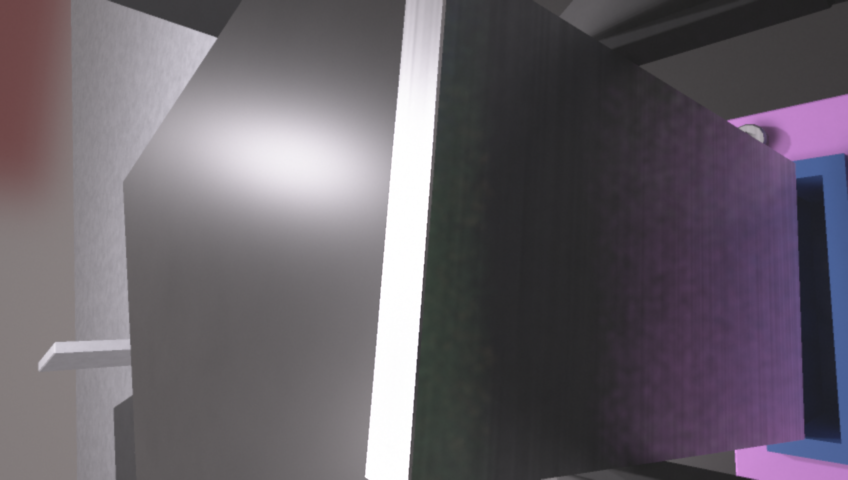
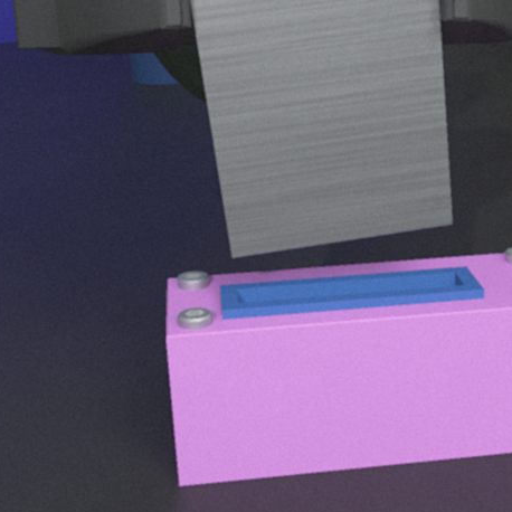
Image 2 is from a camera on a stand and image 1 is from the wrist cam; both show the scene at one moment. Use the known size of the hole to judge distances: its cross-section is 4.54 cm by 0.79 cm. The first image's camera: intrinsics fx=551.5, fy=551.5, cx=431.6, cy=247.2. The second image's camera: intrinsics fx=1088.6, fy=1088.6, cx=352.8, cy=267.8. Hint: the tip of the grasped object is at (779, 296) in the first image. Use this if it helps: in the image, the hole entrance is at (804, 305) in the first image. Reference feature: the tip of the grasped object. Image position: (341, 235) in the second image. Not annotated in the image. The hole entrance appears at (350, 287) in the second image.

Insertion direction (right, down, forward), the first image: [0.72, 0.07, 0.70]
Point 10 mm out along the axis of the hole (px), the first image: (789, 306)
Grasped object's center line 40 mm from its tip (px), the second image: (319, 35)
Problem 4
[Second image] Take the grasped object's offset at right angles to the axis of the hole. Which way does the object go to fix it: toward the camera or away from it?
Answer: Away from the camera, 1.2 mm.
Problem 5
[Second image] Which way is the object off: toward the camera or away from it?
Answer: Toward the camera, 1.2 mm.
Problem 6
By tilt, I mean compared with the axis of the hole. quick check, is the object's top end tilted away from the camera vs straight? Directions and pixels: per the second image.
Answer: no
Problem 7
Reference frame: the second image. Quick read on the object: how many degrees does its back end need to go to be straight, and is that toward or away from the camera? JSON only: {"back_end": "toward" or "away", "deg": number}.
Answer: {"back_end": "away", "deg": 7.1}
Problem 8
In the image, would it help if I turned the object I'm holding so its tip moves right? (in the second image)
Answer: No
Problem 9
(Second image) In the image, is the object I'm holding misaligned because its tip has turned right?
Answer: Yes
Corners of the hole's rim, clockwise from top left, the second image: (236, 289), (455, 272), (464, 285), (238, 302)
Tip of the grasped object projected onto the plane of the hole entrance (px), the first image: (797, 296)
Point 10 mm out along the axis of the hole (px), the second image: (348, 239)
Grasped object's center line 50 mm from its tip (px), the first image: (589, 251)
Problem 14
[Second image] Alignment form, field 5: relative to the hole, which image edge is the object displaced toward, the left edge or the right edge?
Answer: Left edge
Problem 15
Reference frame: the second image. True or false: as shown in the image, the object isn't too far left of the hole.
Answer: False
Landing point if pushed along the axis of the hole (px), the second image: (343, 289)
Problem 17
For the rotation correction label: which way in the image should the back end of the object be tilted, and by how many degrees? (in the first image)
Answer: Right, 6.4°
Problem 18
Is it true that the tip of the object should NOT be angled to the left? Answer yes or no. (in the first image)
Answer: no
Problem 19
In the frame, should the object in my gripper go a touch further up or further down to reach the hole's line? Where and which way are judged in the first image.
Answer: down
